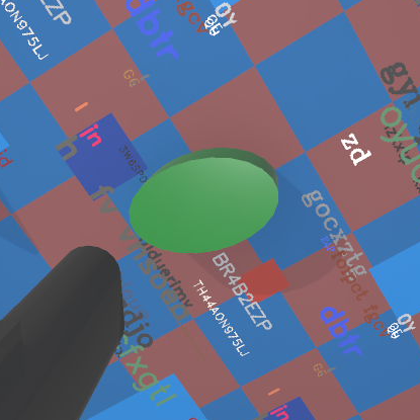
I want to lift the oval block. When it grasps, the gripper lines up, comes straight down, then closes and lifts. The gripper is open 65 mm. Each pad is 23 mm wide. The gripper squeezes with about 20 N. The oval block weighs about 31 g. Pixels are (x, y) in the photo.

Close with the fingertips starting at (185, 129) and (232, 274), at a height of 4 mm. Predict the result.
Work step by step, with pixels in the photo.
Way in: clear.
The fingers overlap it by 16 mm from their tips.
Width at the pads: 36 mm
Once gripped, the pads press on it head-on.
Weight: about 31 g
Center of mass: (206, 199), 1 mm horizontally from the middle of where it's gripped
The pads can hold that.
Answer: It's held firmly, and lifts cleanly.
